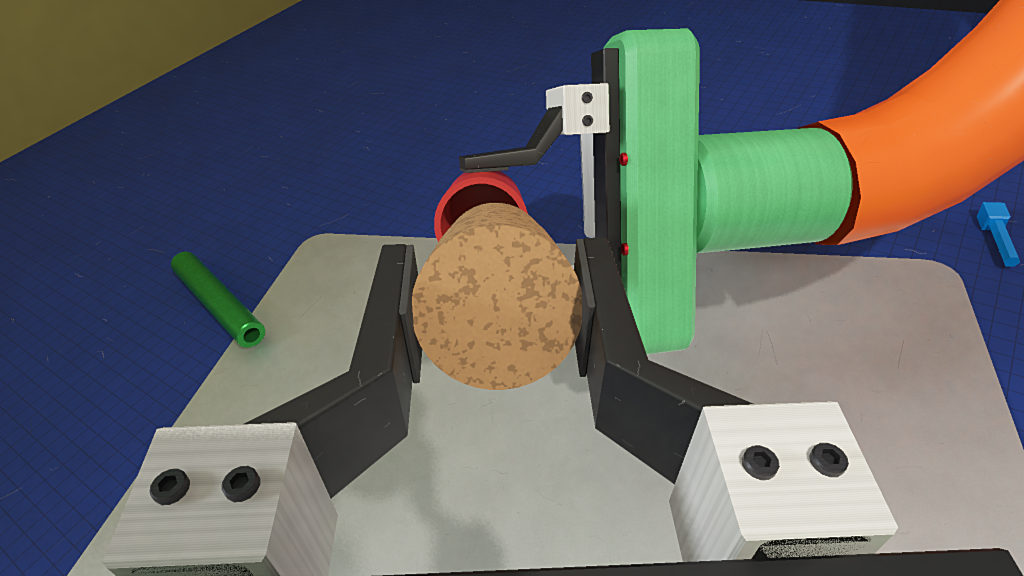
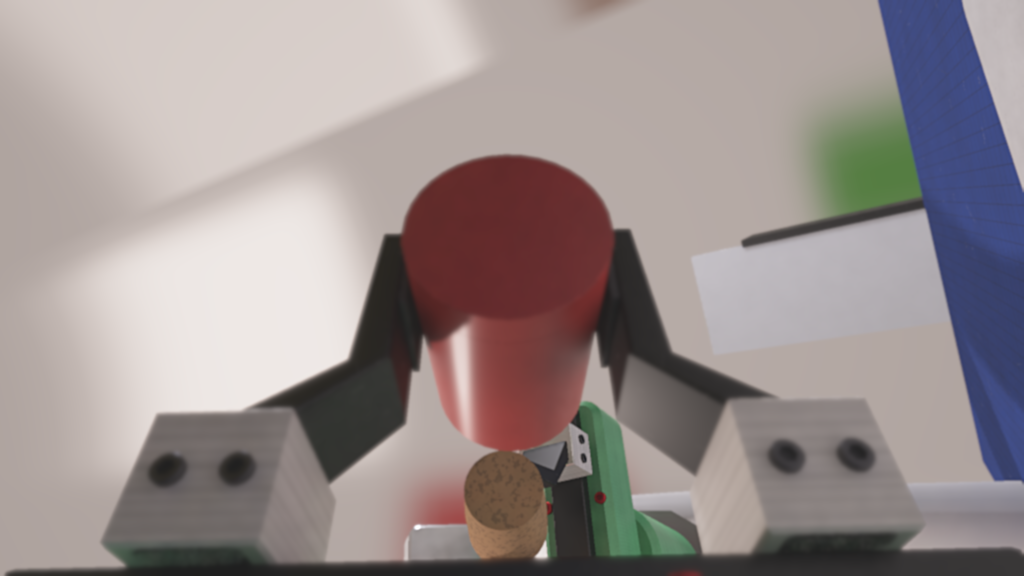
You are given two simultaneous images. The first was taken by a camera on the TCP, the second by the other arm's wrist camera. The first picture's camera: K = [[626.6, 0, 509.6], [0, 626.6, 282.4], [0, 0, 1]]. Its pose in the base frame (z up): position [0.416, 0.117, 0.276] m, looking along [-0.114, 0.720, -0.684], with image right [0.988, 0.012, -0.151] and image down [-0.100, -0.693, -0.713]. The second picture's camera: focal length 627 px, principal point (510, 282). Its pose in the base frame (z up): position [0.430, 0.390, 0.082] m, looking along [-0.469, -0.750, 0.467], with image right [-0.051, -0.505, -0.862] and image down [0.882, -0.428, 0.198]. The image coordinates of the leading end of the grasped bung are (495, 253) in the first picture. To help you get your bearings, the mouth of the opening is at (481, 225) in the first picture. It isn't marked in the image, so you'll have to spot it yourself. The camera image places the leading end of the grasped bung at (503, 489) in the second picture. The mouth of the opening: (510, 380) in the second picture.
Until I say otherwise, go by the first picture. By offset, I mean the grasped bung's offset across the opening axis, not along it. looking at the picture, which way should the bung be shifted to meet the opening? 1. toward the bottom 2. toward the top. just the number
1
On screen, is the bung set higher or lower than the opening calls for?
higher
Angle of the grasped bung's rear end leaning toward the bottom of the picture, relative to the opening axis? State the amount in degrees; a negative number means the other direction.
1.0
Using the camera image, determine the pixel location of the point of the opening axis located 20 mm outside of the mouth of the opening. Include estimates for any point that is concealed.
(480, 235)
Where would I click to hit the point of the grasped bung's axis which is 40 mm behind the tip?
(497, 303)
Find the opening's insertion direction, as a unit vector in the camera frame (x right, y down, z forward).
[-0.02, -0.24, 0.97]
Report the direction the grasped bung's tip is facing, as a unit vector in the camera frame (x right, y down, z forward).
[-0.03, -0.26, 0.97]
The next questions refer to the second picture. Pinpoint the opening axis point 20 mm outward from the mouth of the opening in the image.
(511, 416)
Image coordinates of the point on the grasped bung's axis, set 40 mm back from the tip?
(507, 523)
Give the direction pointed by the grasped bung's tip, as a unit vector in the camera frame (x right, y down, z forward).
[-0.03, -0.57, -0.82]
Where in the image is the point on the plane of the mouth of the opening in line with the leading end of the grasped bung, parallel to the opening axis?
(497, 400)
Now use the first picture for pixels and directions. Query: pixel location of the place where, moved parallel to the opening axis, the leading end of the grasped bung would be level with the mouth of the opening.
(495, 215)
